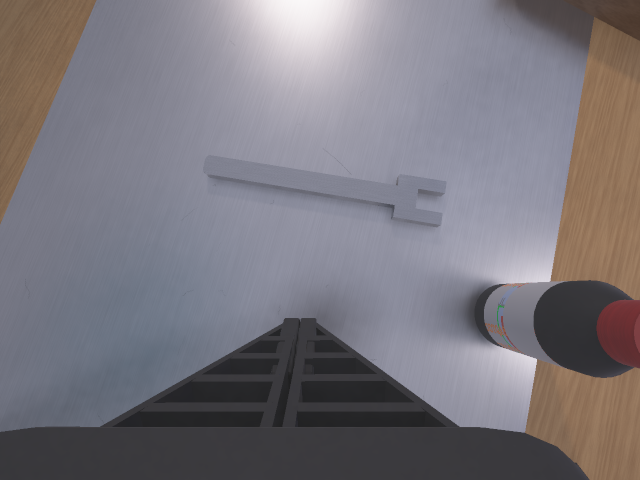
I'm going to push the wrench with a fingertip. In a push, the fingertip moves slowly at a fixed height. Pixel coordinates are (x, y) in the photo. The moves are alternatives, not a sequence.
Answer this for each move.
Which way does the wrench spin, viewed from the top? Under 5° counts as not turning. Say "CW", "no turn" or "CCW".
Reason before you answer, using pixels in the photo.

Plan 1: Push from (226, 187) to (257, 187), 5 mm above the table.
Center of mass: (332, 186)
The line of the push goes through the center of mass.
That leaves almost no lever to turn it.
Answer: no turn

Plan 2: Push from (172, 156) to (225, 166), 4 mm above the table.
Center of mass: (332, 186)
The line of the push goes through the center of mass.
That leaves almost no lever to turn it.
Answer: no turn

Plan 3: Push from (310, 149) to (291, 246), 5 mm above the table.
Center of mass: (332, 186)
Looking along the push, its line passes 23 mm right of the center of mass.
Pushing on the right turns it counterclockwise.
Answer: CCW

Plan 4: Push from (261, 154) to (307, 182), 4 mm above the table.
Center of mass: (332, 186)
Looking along the push, its line passes 7 mm right of the center of mass.
Pushing on the right turns it counterclockwise.
Answer: CCW

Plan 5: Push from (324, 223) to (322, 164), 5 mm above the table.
Center of mass: (332, 186)
Looking along the push, its line passes 7 mm left of the center of mass.
Pushing on the left turns it clockwise.
Answer: CW

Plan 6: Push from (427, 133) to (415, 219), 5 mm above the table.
Center of mass: (332, 186)
Looking along the push, its line passes 67 mm left of the center of mass.
Pushing on the left turns it clockwise.
Answer: CW

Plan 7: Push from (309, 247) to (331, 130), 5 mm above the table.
Center of mass: (332, 186)
Looking along the push, its line passes 9 mm left of the center of mass.
Pushing on the left turns it clockwise.
Answer: CW

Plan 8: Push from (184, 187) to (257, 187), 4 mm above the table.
Center of mass: (332, 186)
The line of the push goes through the center of mass.
That leaves almost no lever to turn it.
Answer: no turn
